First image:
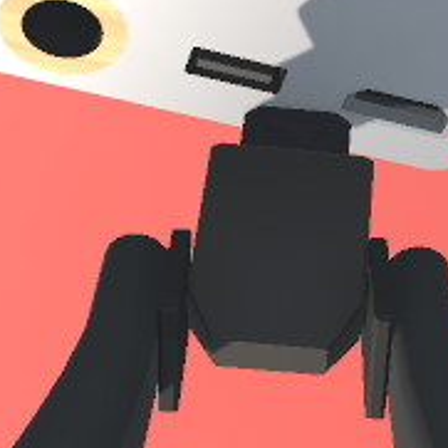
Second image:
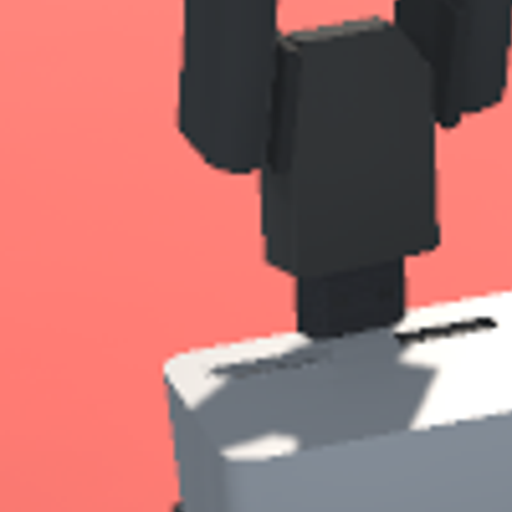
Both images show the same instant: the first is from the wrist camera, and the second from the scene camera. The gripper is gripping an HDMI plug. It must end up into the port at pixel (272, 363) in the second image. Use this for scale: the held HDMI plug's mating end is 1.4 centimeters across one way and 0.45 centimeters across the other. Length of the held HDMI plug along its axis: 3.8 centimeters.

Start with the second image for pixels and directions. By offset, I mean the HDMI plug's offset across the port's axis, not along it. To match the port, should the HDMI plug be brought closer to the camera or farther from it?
Closer
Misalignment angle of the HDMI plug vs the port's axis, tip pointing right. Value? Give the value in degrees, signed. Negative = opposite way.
-4
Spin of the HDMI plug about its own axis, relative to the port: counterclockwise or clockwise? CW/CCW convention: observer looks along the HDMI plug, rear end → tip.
counterclockwise
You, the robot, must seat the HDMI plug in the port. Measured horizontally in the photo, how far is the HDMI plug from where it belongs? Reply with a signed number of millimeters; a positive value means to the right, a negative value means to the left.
+11 mm
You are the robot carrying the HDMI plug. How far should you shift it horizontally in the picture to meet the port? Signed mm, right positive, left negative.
-11 mm
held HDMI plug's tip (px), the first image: x=298, y=119
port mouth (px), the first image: x=397, y=109
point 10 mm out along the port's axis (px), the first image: x=399, y=167
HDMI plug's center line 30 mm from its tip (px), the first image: x=276, y=303
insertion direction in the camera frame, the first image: [-0.03, -0.79, 0.62]
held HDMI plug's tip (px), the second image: x=356, y=328
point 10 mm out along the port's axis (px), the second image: x=262, y=285
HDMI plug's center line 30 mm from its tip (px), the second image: x=343, y=91
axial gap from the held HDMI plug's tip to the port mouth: 1 mm
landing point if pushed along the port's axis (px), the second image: x=356, y=332
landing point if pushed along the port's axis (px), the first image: x=298, y=116
